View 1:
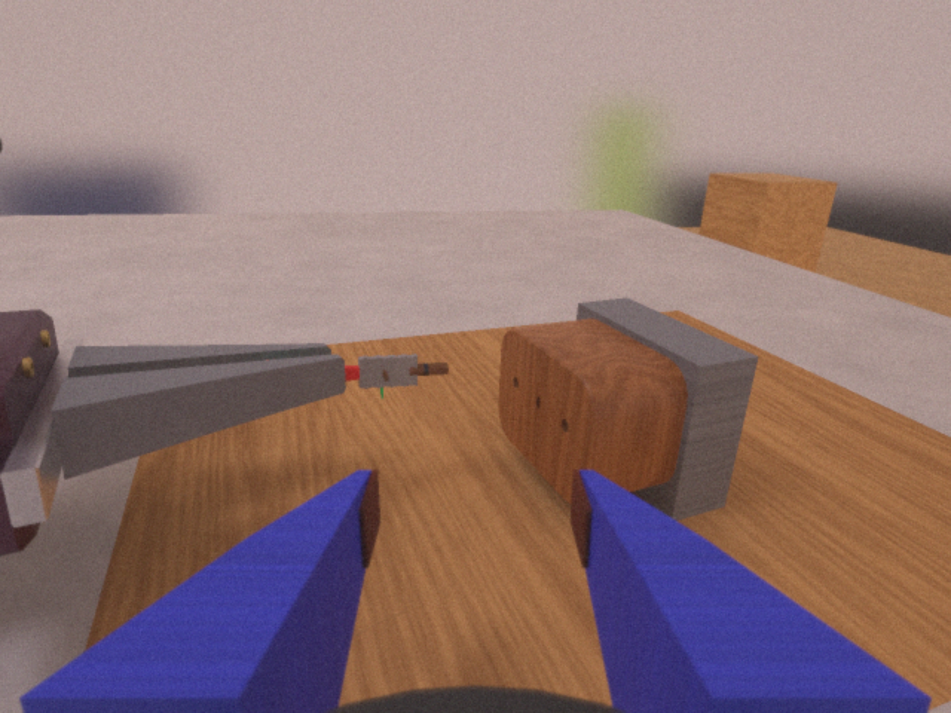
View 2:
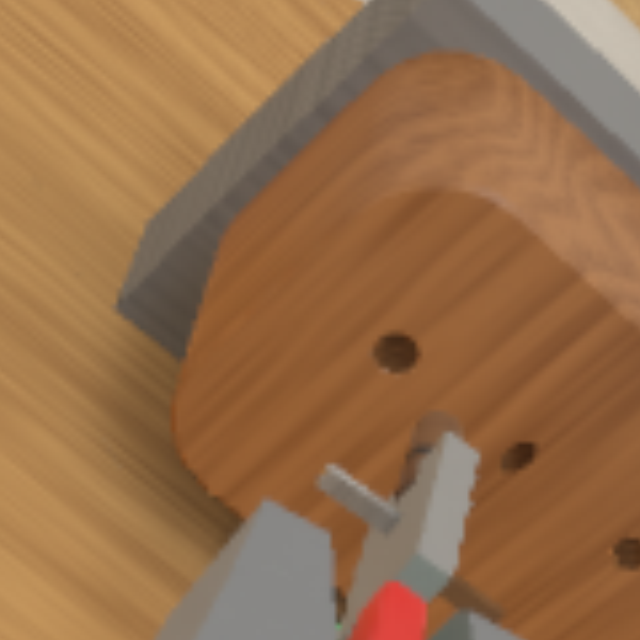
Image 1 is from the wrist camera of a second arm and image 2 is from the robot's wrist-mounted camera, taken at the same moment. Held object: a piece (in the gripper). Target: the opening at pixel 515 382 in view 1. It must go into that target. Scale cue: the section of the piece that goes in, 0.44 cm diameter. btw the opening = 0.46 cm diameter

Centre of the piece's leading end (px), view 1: [447, 368]
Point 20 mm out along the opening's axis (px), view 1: [466, 390]
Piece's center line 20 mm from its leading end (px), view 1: [390, 371]
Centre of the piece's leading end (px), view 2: [438, 432]
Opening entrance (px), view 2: [395, 354]
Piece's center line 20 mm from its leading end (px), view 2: [411, 540]
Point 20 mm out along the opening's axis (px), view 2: [383, 461]
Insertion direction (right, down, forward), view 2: [0.02, -0.66, 0.75]
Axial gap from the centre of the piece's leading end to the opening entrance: 27.1 mm
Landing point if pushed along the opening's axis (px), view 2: [449, 287]
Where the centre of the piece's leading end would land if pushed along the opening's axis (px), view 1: [515, 358]
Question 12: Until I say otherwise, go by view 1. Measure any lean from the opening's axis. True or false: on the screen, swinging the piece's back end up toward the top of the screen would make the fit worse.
True
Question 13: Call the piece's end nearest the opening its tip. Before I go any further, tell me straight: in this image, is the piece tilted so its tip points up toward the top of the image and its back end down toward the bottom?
No
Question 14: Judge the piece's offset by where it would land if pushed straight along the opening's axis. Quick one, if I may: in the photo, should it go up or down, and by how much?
Down, 9.0 mm
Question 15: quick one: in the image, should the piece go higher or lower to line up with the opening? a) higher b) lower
b
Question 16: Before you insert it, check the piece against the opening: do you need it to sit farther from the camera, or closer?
Farther
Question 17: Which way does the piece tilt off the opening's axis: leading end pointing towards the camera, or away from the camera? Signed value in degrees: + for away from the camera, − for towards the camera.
-6
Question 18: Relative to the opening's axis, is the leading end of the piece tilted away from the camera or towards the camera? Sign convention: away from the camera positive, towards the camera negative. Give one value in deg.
-6
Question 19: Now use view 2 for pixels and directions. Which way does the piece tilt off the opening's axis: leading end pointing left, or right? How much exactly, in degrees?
5 degrees right
